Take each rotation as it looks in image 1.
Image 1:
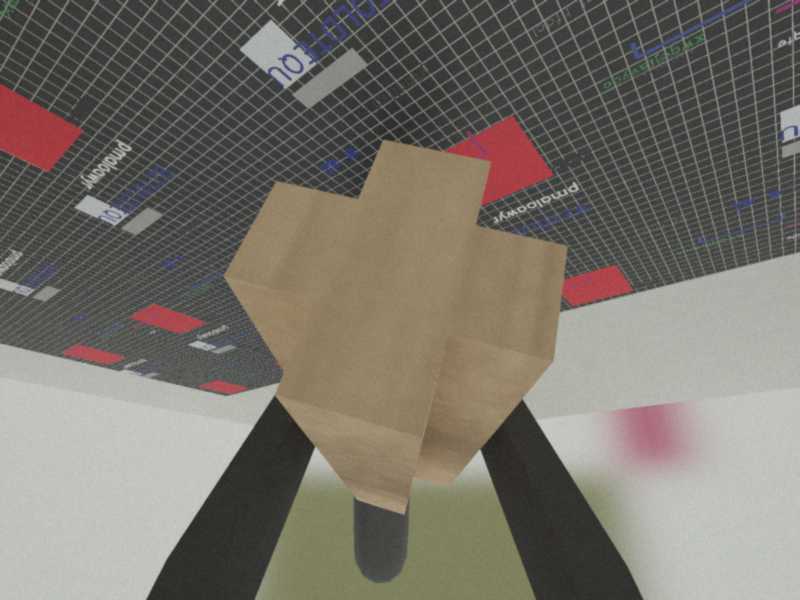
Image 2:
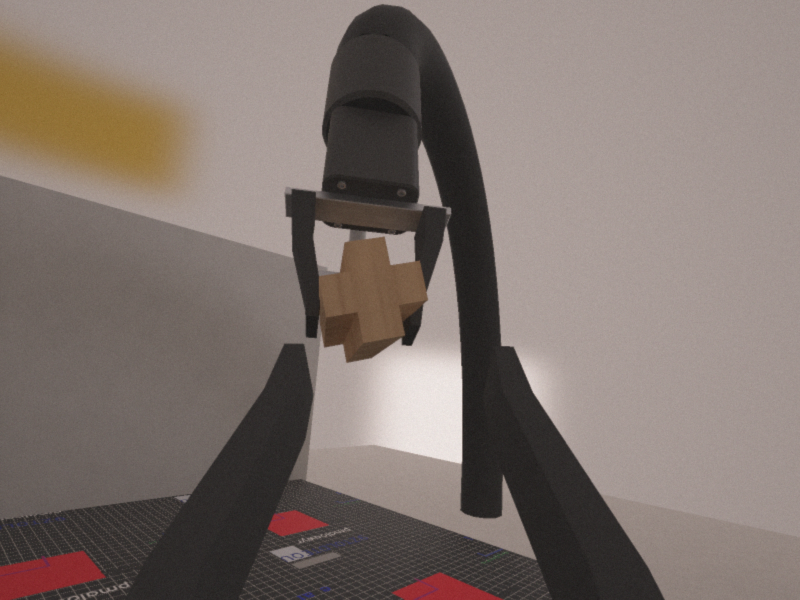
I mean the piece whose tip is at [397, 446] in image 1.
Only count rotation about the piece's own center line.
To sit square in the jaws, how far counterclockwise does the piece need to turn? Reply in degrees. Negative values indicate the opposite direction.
15
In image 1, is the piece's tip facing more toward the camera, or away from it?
away
